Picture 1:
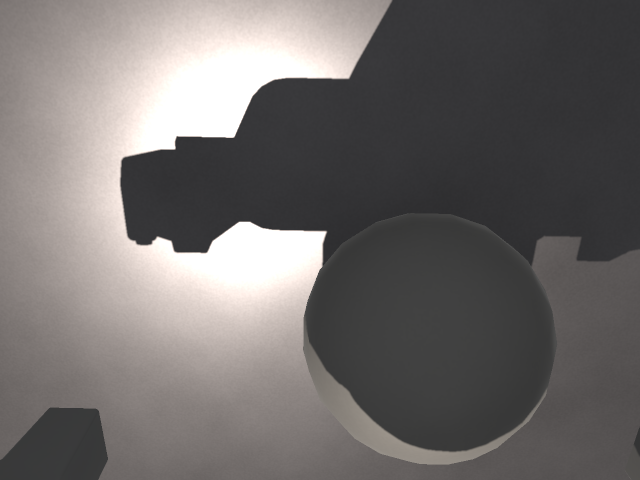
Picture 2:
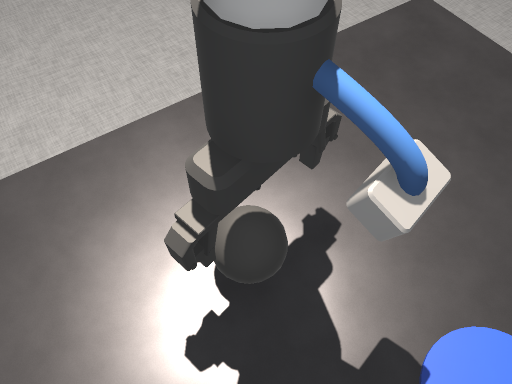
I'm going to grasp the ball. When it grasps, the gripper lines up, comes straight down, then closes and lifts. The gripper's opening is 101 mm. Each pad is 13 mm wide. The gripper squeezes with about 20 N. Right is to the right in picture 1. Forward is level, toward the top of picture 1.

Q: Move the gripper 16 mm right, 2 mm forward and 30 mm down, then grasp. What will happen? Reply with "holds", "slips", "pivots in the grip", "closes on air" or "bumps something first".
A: holds
